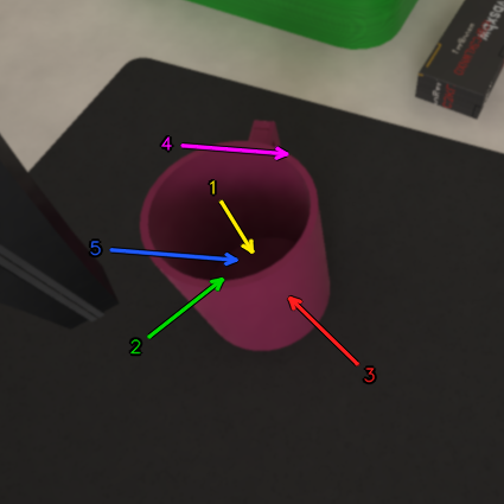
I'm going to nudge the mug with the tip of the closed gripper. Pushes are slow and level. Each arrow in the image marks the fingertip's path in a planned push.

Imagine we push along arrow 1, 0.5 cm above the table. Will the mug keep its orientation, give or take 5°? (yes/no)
yes
